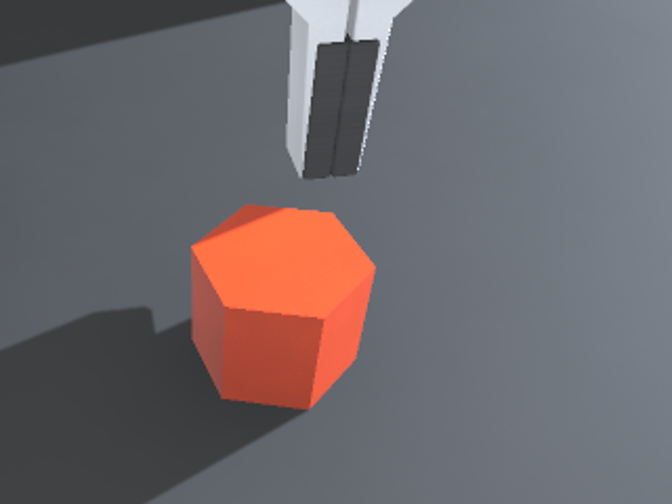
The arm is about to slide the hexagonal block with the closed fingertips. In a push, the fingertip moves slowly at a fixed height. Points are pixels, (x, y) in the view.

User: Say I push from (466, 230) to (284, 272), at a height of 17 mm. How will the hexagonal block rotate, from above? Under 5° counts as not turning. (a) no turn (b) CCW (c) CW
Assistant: b
